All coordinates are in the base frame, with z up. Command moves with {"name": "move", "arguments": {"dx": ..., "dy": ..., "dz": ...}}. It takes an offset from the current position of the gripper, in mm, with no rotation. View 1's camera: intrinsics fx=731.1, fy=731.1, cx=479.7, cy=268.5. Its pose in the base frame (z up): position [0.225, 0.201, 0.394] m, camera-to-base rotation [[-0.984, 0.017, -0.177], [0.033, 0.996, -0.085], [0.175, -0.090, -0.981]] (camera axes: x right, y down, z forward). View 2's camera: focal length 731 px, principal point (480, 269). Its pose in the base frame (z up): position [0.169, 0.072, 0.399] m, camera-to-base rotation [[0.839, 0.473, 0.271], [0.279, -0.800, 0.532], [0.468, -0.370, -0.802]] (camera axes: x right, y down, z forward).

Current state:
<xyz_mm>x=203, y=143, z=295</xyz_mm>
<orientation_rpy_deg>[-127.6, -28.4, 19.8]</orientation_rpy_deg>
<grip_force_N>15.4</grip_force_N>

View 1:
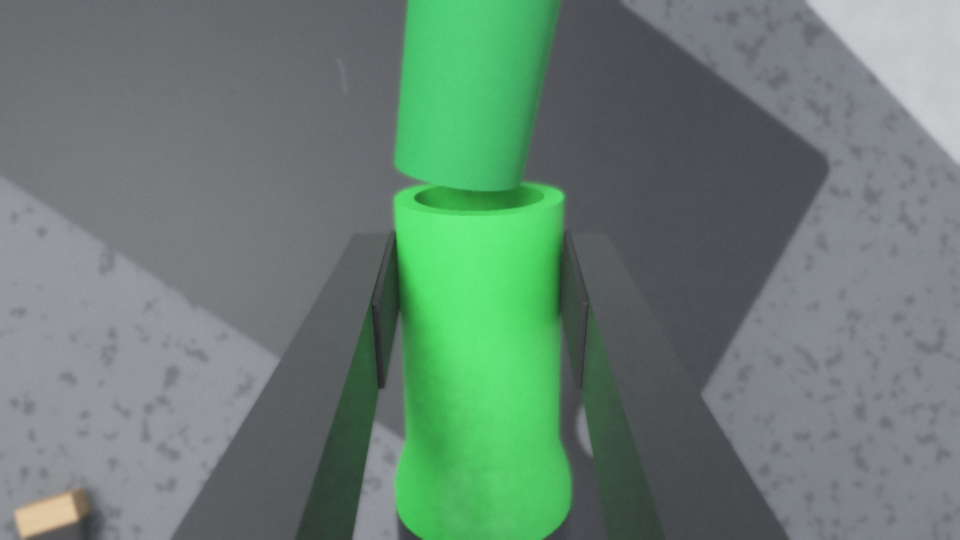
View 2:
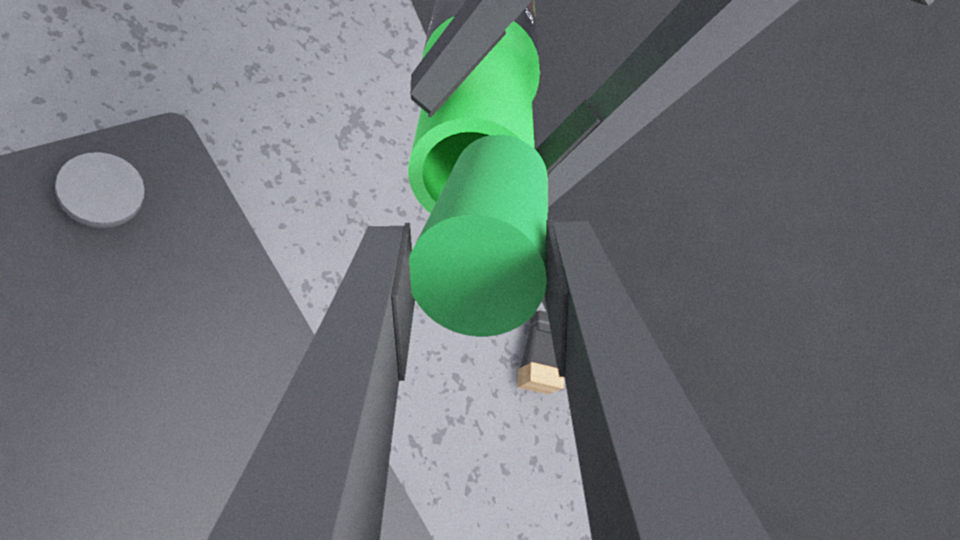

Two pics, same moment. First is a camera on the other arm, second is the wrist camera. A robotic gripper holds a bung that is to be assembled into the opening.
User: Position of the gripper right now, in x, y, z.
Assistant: x=203, y=143, z=295
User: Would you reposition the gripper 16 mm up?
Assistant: {"name": "move", "arguments": {"dx": 0, "dy": 0, "dz": 16}}
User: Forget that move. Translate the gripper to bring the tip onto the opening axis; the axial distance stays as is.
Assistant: {"name": "move", "arguments": {"dx": -4, "dy": -2, "dz": -5}}
